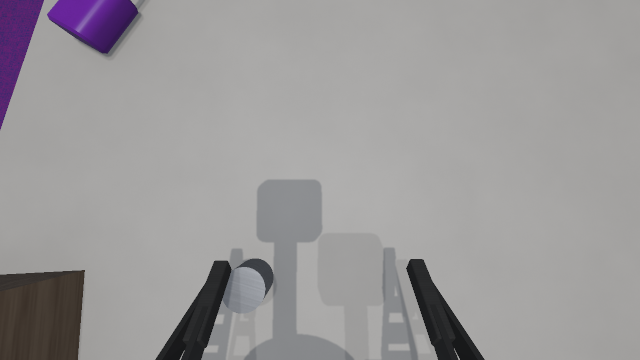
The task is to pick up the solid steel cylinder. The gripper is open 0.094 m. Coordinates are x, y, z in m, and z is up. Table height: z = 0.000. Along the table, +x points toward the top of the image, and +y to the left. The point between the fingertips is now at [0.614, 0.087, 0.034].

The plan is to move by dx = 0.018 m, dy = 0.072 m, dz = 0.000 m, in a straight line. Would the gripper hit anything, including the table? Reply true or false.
false

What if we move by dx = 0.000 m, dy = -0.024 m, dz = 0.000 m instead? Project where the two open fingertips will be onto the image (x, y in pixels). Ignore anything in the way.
[275, 264] and [452, 263]

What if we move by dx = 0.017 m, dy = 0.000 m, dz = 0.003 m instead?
[231, 232] and [408, 231]
